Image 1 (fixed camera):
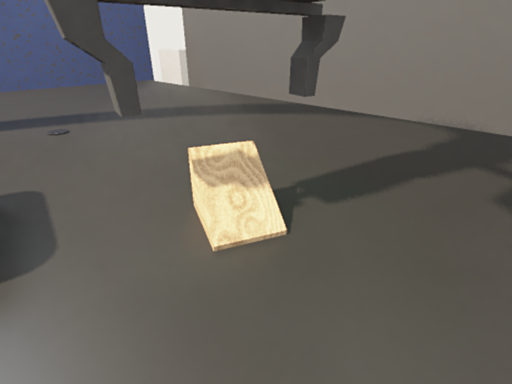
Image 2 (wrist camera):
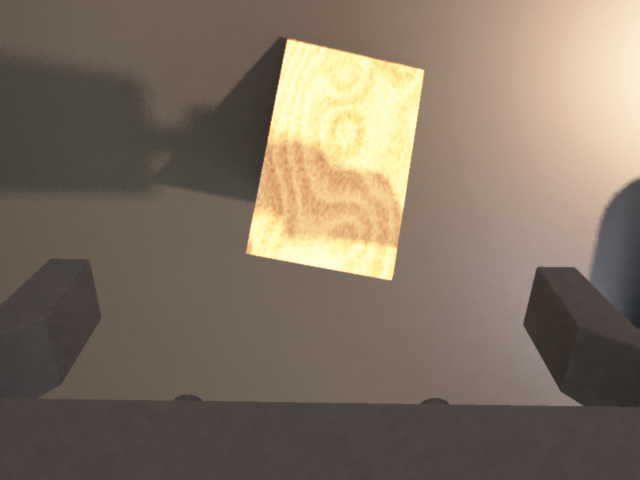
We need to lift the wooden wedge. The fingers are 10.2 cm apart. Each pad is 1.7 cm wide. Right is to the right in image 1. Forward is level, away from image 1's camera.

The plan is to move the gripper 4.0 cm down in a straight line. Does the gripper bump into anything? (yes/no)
no
